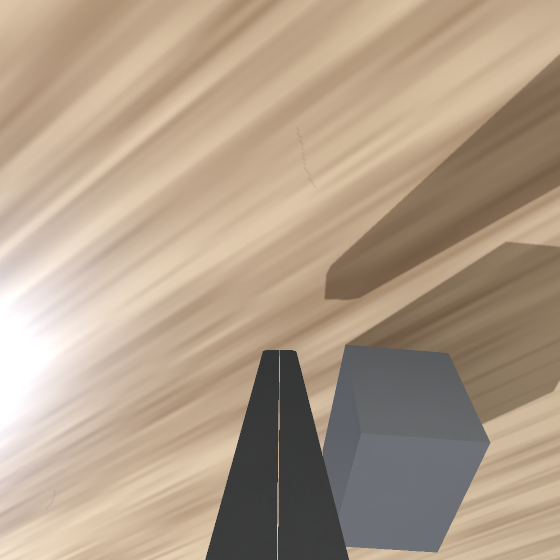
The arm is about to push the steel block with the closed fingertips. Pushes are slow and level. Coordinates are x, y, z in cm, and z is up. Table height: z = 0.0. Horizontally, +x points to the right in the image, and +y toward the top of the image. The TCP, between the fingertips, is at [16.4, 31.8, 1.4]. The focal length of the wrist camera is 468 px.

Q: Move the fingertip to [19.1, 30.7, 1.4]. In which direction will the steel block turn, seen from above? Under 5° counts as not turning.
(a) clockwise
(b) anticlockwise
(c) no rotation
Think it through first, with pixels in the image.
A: The push goes from [279, 361] to [381, 394].
In the image, it goes mostly right.
The center of mass is at [390, 447]. Projected to the push's height, it's at [389, 441].
The push's line passes above the center of mass.
Pushing right, above the center of mass, turns it clockwise.
Answer: a

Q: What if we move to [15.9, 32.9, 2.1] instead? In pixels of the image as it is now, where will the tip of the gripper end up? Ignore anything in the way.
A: [256, 343]
